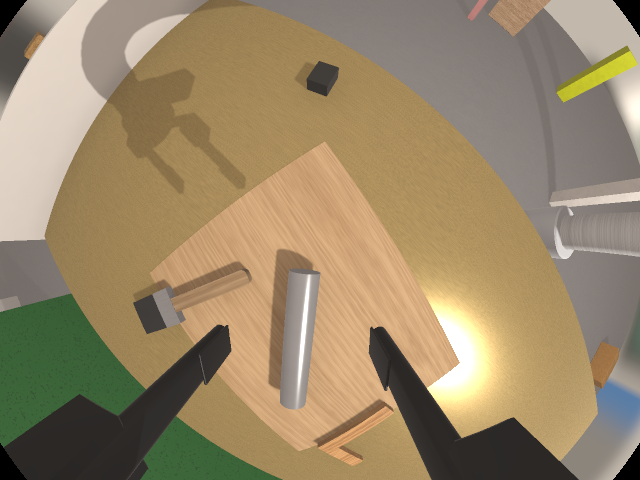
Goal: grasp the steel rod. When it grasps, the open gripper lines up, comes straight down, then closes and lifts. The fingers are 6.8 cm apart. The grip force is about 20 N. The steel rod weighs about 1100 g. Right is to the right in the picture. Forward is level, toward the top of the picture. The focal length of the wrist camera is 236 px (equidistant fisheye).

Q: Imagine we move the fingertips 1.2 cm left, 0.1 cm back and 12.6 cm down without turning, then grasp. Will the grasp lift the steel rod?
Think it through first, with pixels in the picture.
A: Open fingertips: [263, 285] and [331, 285]
Their height above the table: 2.4 cm
Way in: clear.
The fingers overlap it by 0.8 cm from their tips.
They meet a corner or a slope.
That's too steep for friction to hold.
Answer: No

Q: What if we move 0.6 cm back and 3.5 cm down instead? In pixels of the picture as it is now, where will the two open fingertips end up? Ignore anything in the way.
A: [250, 324] and [357, 325]

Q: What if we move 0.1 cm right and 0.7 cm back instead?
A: [234, 351] and [371, 352]
